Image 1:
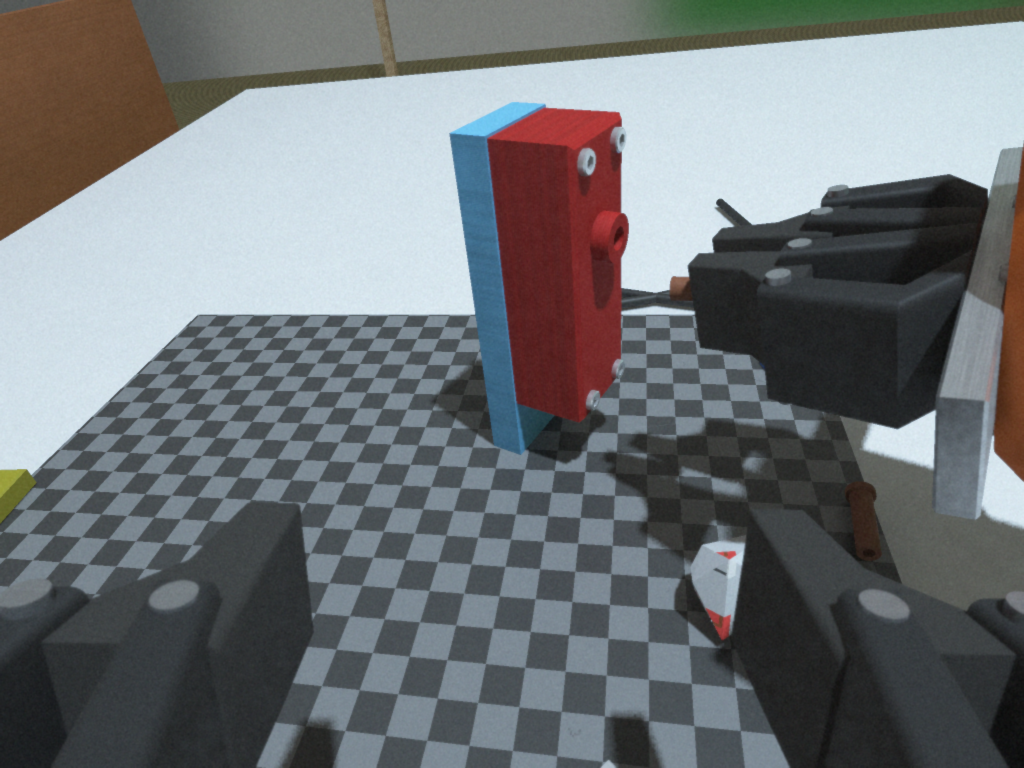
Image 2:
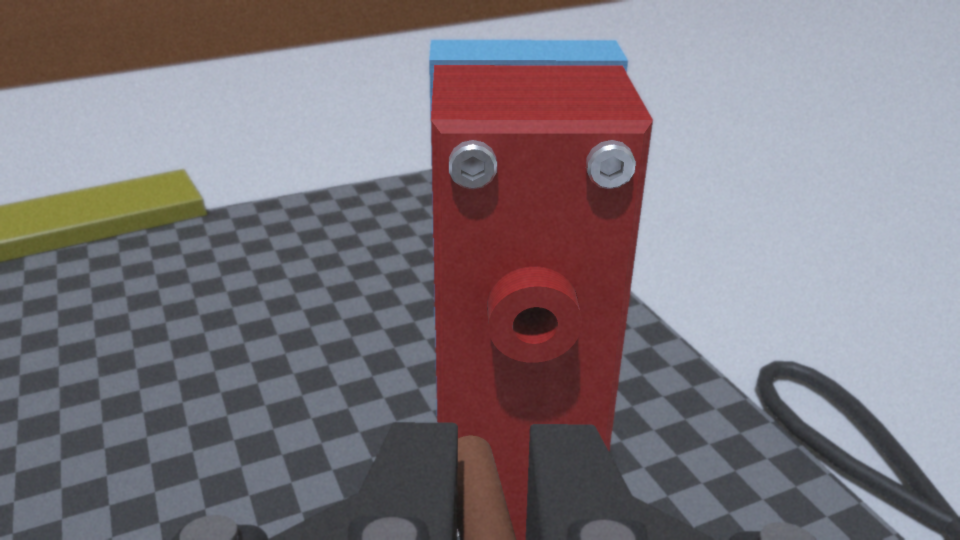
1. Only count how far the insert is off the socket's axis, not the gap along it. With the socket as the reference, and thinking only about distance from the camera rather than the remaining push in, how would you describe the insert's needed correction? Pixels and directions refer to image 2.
Closer to the camera

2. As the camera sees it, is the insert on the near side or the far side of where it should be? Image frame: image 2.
the far side

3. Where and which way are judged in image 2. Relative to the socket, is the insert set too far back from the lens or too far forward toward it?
Too far back from the lens, 5.4 mm.

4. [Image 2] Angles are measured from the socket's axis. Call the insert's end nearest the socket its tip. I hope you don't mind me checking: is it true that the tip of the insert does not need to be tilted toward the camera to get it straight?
No

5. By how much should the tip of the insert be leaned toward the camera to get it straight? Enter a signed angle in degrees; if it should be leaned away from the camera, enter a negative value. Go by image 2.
6.2°

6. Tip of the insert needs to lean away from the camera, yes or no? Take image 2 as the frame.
No

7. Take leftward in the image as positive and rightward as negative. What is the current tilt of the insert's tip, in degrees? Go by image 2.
8.0°

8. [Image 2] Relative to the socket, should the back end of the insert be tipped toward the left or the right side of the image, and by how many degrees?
Toward the left side, 8.0 degrees

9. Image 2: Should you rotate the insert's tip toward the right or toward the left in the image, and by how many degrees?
Toward the right, 8.0°

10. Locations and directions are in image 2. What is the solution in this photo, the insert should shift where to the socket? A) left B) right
B

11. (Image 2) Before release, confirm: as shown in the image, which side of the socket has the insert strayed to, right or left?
Left
